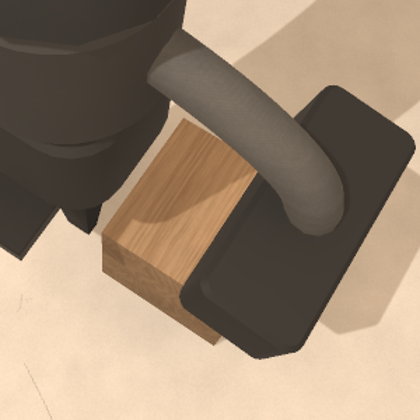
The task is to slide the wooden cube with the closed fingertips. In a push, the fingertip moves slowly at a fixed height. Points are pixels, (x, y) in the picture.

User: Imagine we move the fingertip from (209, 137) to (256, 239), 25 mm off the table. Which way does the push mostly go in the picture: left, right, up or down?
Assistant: down

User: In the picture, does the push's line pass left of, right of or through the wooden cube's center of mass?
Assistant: Right of it

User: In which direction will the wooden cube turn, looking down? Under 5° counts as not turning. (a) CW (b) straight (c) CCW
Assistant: a
